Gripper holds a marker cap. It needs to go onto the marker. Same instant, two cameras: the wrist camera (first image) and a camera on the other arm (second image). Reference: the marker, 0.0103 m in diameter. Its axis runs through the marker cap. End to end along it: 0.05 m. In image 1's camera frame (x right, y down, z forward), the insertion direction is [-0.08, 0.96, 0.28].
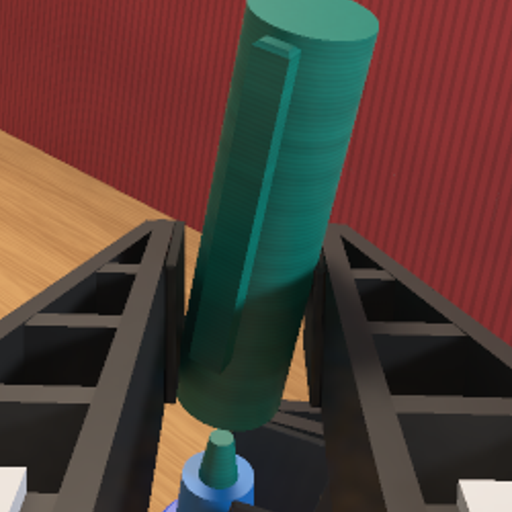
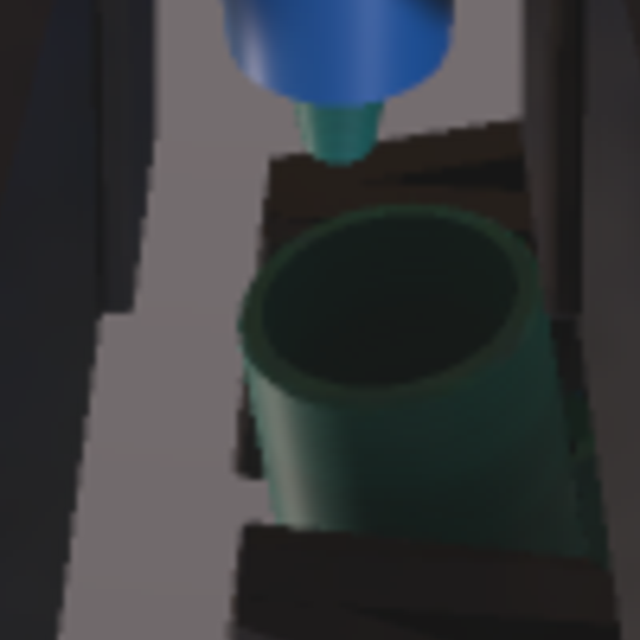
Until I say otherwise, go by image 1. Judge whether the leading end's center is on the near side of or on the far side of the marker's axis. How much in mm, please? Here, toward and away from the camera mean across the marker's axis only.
Near side, 2.1 mm

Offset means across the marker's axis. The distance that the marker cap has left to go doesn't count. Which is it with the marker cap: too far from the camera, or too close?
Too close to the camera, 2.1 mm.

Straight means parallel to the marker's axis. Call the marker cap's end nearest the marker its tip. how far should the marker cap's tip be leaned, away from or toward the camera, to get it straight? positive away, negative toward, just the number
-8.9°

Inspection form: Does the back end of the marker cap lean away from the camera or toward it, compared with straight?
The back end leans 8.9° toward the camera.

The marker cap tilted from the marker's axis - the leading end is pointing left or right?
Left

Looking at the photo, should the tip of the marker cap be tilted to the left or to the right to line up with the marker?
To the right.
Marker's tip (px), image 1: (221, 437)
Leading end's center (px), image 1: (227, 389)
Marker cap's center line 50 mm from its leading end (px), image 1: (312, 13)
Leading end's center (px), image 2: (388, 297)
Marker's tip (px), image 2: (338, 137)
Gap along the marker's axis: 8.6 mm
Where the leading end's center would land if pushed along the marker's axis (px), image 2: (390, 140)
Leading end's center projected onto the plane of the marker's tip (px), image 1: (221, 449)

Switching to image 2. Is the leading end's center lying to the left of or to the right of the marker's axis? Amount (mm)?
Right, 2.1 mm

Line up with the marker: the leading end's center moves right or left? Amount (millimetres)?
Left, 2.1 mm
